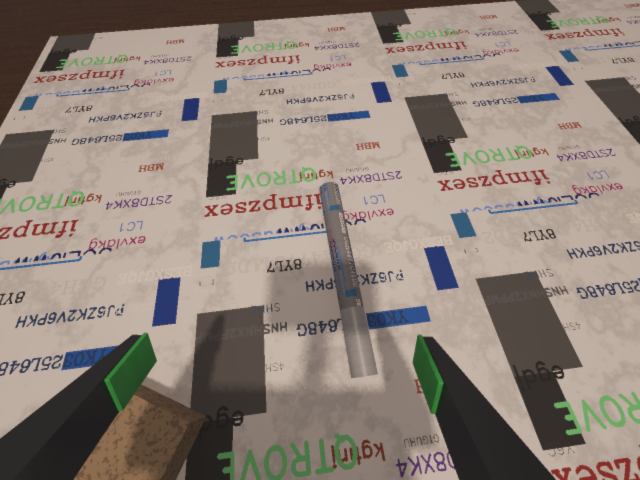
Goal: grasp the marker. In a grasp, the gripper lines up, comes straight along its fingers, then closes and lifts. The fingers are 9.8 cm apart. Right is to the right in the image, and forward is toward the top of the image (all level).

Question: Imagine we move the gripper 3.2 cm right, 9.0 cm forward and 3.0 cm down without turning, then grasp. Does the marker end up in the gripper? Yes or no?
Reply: No

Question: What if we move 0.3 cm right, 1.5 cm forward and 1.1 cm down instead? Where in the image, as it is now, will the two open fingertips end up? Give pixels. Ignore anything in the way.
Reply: (182, 311) and (408, 312)

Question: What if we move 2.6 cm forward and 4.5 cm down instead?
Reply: (210, 304) and (383, 305)

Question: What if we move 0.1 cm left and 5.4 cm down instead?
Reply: (205, 355) and (382, 356)

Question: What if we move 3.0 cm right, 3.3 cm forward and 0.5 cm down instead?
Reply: (245, 268) and (467, 269)

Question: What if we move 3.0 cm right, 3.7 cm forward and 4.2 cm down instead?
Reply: (263, 283) and (434, 284)

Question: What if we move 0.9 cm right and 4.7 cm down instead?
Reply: (219, 354) and (404, 355)

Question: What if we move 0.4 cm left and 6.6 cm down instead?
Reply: (209, 356) and (374, 357)
